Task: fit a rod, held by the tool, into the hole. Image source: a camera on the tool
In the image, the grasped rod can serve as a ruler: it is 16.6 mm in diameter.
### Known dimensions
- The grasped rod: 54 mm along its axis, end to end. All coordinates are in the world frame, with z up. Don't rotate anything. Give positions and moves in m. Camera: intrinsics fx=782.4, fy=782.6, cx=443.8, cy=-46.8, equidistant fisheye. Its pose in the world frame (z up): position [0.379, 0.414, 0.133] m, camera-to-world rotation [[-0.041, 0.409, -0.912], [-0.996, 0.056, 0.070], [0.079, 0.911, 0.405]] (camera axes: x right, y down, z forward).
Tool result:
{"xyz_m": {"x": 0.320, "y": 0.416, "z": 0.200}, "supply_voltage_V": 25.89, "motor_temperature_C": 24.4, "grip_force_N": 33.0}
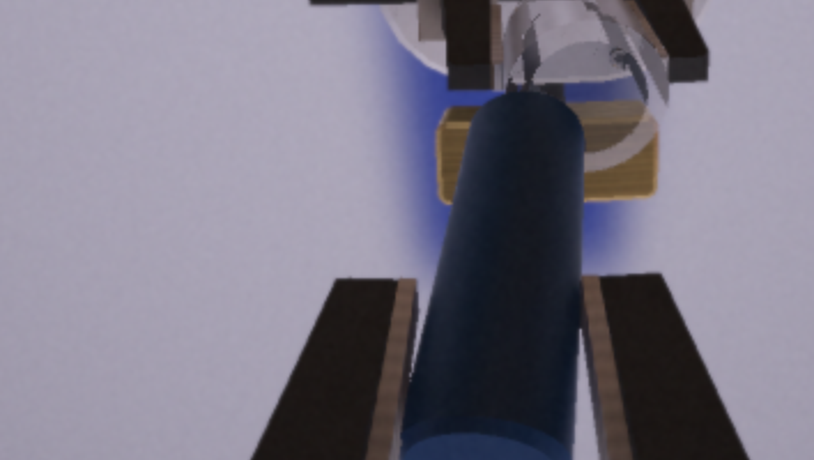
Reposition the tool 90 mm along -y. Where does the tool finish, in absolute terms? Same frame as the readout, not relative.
{"x": 0.320, "y": 0.326, "z": 0.200}
